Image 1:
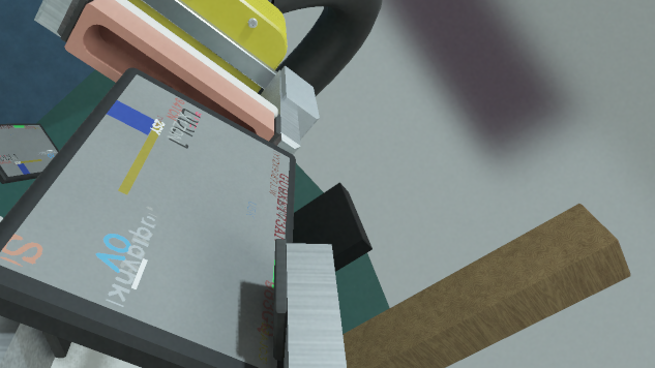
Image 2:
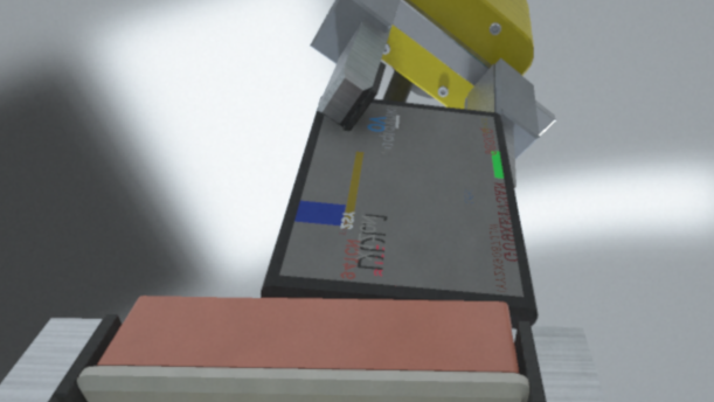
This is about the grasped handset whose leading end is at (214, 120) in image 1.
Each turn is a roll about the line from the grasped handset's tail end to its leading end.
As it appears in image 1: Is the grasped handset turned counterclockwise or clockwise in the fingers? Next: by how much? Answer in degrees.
clockwise, 29°
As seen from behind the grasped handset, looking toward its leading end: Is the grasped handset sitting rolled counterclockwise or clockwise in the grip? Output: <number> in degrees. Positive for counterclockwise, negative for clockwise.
-29
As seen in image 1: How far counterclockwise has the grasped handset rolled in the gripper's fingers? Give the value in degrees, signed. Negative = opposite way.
-29
